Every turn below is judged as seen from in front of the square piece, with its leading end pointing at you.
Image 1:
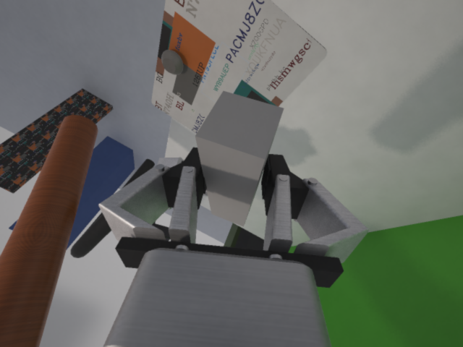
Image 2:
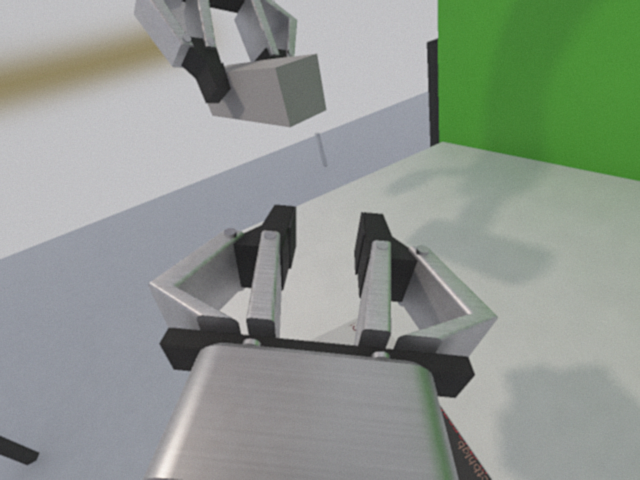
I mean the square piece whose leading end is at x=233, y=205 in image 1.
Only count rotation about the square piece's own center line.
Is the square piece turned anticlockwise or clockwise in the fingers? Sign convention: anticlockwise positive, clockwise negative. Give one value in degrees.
16
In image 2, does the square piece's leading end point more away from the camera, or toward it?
toward
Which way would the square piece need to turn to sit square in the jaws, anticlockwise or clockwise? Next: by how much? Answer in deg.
16° clockwise
